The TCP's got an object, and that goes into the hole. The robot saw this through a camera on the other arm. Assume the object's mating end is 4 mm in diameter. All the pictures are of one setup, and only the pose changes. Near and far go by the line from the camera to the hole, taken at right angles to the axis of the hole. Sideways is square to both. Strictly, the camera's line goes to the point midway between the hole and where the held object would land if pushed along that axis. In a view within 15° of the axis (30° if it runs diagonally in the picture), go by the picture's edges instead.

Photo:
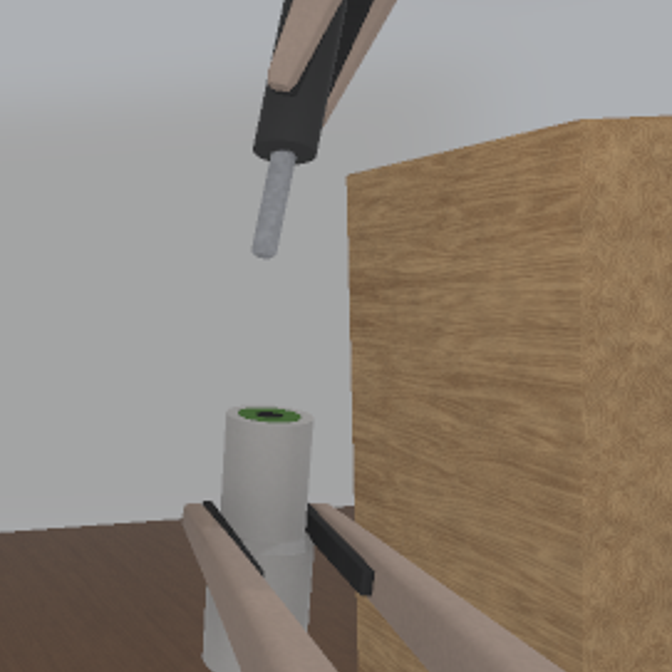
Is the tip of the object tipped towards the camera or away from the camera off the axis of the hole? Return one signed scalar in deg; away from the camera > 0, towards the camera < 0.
-22
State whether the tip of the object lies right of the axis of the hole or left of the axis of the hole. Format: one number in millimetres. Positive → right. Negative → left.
-3
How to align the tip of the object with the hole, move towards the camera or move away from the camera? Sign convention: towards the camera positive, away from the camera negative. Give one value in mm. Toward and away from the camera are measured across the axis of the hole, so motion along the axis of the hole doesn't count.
9
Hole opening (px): [269, 415]

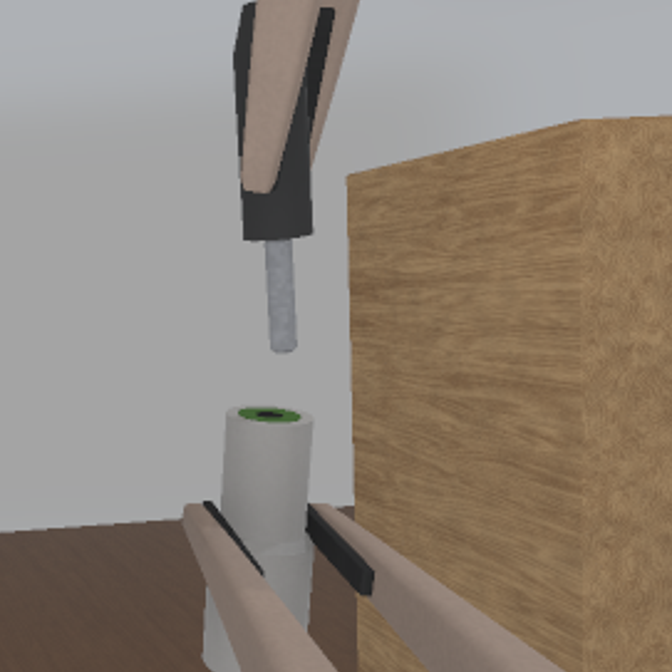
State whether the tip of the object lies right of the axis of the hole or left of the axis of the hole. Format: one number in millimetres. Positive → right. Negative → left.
1
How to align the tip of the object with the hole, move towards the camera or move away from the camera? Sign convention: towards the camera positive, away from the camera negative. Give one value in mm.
0
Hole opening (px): [269, 415]

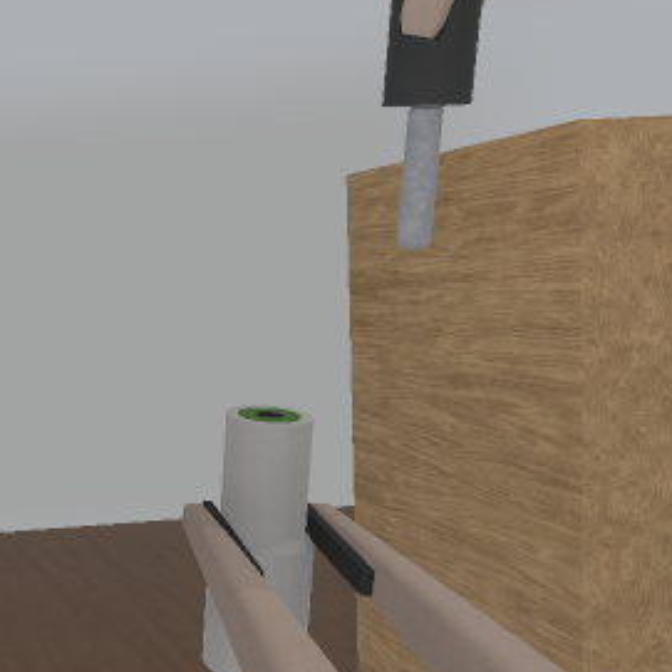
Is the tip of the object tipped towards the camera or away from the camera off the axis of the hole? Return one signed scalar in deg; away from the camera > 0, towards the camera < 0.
0
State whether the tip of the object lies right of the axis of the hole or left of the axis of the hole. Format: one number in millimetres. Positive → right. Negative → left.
17
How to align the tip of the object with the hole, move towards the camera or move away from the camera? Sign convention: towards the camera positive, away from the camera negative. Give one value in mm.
-20
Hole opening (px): [269, 415]

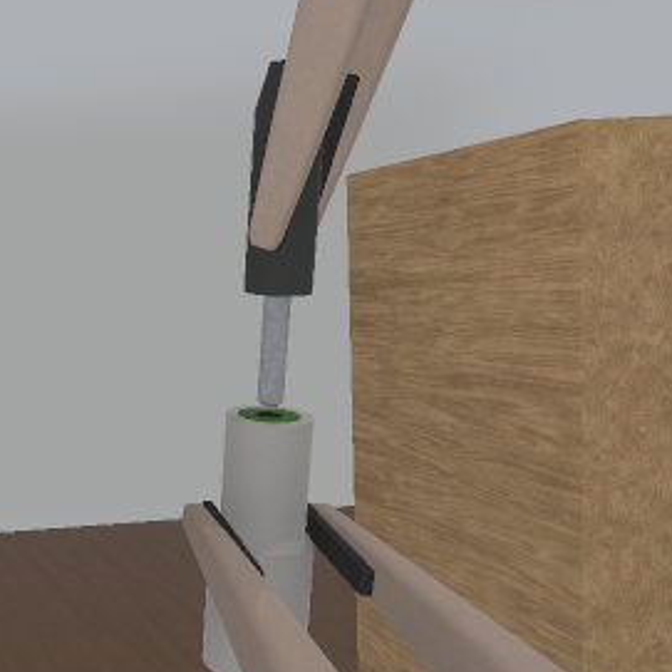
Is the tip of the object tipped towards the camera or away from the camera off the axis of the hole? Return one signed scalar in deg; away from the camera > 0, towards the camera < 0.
0
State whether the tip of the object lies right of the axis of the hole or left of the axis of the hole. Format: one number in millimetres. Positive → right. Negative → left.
0
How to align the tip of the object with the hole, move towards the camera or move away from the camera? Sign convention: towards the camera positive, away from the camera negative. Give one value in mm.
0
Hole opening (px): [269, 415]

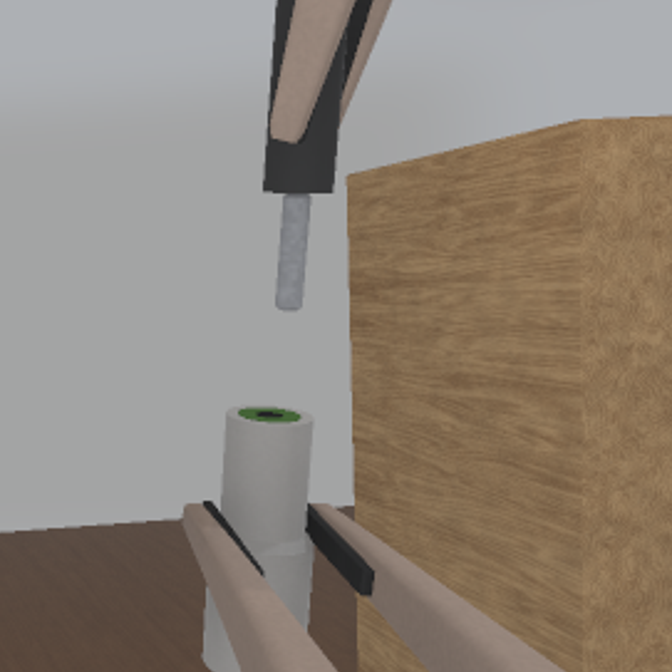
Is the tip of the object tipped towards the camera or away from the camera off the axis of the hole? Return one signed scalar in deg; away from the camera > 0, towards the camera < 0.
-1
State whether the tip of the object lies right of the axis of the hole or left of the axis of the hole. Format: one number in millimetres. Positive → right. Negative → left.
2
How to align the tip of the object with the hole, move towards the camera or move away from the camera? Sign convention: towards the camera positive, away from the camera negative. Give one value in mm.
0
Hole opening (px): [269, 415]

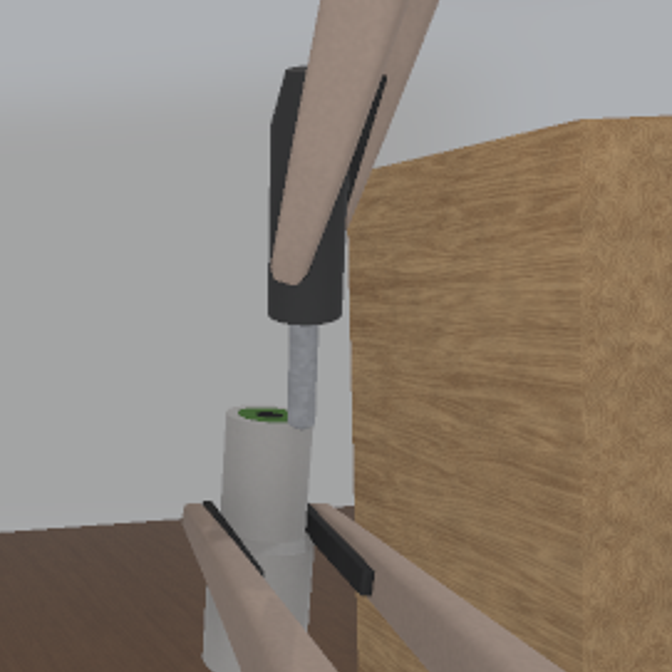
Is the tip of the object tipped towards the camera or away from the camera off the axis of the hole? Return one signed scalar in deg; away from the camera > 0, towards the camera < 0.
11
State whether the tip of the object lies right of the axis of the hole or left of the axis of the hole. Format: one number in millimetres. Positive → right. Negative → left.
5
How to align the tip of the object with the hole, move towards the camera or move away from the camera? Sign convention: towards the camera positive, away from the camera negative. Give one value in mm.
-7
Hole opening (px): [269, 415]

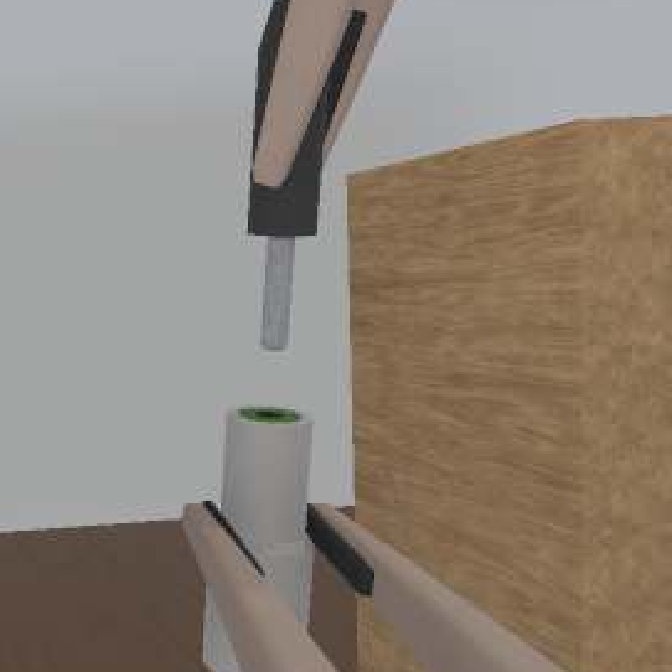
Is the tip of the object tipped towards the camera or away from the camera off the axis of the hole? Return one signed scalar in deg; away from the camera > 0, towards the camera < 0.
0
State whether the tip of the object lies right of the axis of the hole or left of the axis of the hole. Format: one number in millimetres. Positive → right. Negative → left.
0
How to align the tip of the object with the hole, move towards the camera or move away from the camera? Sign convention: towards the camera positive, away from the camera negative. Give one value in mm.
0
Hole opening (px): [269, 415]

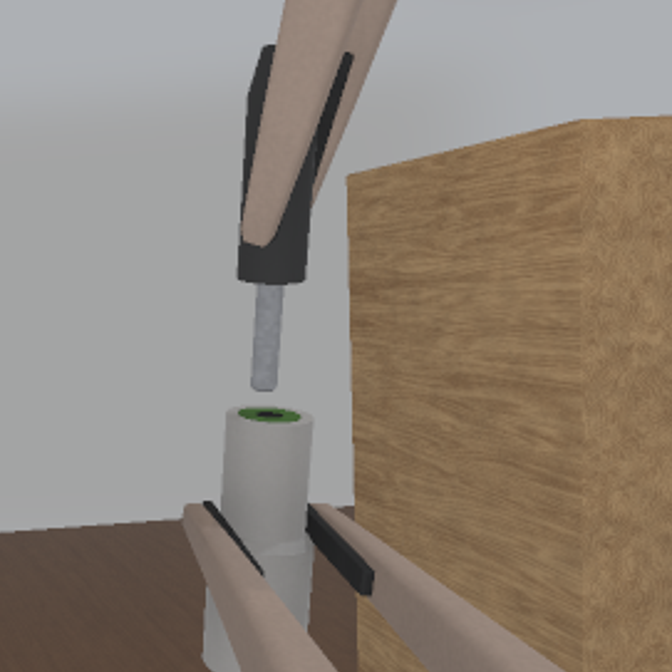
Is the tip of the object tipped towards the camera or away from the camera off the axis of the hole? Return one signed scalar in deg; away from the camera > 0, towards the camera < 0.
4
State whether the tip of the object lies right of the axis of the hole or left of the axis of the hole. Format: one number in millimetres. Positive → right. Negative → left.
-1
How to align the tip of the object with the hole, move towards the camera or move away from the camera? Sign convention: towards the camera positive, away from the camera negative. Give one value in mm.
0
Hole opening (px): [269, 415]
